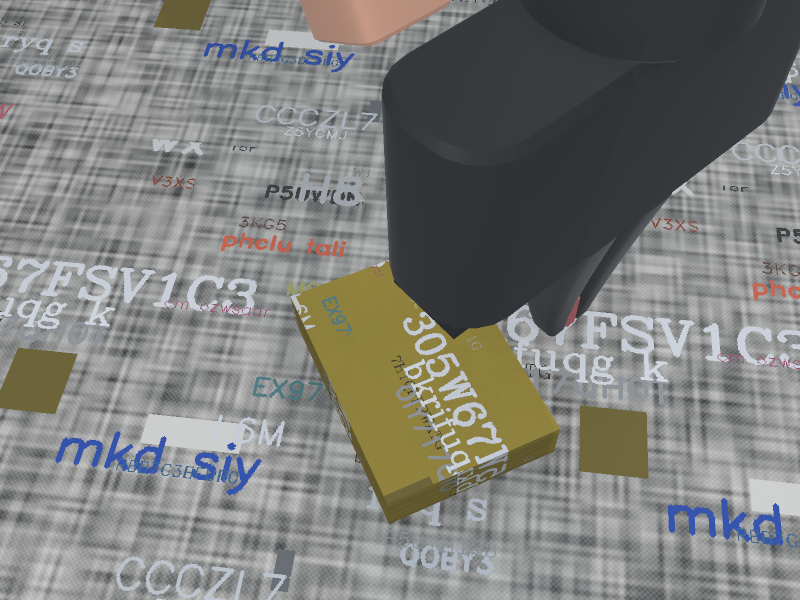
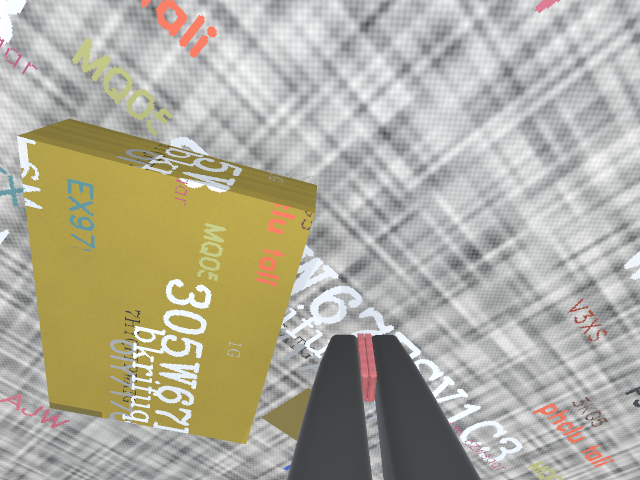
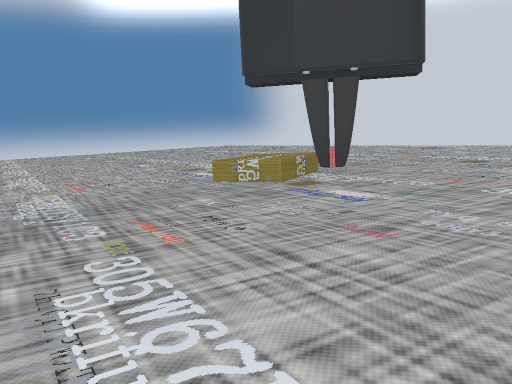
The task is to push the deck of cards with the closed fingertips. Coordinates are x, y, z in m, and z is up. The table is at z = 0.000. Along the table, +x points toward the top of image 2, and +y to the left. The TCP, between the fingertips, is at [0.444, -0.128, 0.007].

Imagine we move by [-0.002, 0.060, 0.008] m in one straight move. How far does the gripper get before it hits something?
About 0.015 m

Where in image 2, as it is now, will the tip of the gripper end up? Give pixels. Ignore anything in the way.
[146, 369]
